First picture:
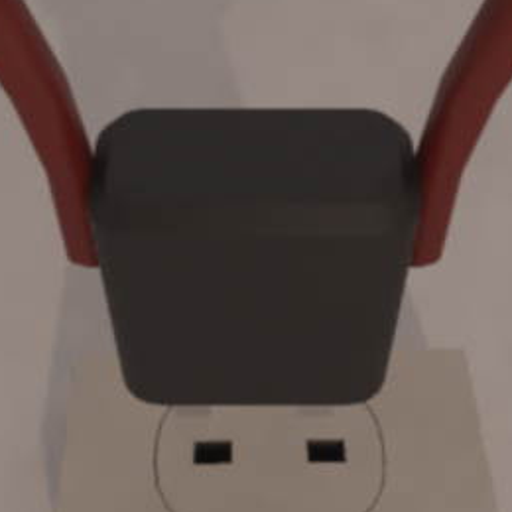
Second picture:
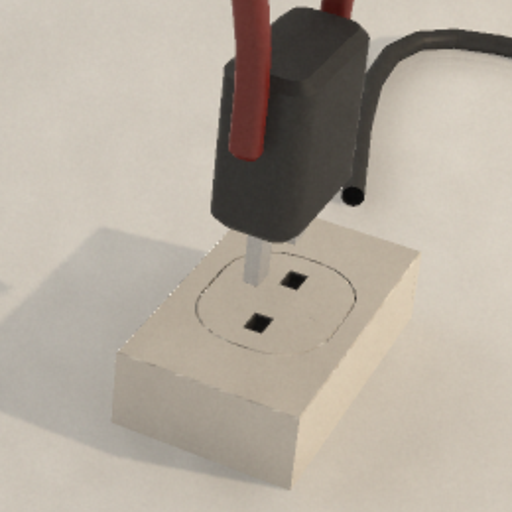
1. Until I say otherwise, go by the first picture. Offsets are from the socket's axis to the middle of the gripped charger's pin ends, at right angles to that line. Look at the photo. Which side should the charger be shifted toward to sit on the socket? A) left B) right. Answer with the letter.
B

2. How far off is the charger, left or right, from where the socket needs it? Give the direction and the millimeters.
3.0 mm left
